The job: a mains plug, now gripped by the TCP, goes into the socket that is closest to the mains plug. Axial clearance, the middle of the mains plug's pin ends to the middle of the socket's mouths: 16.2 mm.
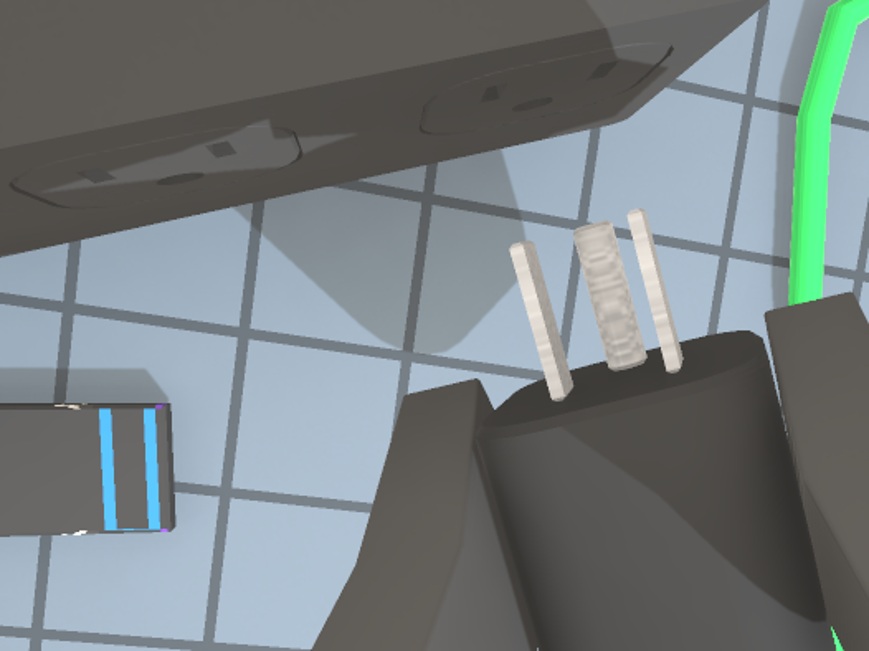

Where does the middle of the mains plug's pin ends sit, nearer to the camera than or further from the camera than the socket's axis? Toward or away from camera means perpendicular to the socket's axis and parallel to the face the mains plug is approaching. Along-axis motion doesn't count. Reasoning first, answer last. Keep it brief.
Tip at (584, 225), socket at (540, 93)
Gap along the axis ≈ 16.2 mm
Pushed straight in, it lands at (549, 75)
Its miss has a component of 14.7 px nearer to the camera
Scale that way ≈ 1.81 px/mm
Offset = 14.7 / 1.81 = 8.1 mm
Answer: nearer
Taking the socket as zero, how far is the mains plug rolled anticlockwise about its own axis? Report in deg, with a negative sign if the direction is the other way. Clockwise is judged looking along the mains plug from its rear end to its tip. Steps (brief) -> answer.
Across its tip, its midline runs from (523, 242) to (646, 207)
Matched to the socket, that would run from (523, 242) to (644, 208)
So it's rolled about 21° anticlockwise
Answer: 21
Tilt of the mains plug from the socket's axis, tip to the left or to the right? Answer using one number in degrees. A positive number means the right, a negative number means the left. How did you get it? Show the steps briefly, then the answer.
Tip at (584, 225)
50 mm back along its center line: (692, 634)
If it were straight, that would be at (681, 643)
The difference has a component of 13.3 px to the right
At about 8.34 px/mm, that's 13.3 / 8.34 = 1.6 mm
Its rear end leans asin(1.6 / 50) = 2° that way, so its tip points to the left
Answer: -2
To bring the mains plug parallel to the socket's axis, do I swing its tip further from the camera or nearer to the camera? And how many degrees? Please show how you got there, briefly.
If it were straight, the mains plug would be seen about 87° from end-on
It's seen about 89° from end-on
Its rear end leans 89 - 87 = 2° further from the camera, so its tip points nearer to the camera
Answer: 2° further
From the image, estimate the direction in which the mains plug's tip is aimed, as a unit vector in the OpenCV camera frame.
[-0.27, -0.94, -0.20]
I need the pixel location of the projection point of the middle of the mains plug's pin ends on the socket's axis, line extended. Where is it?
(572, 231)
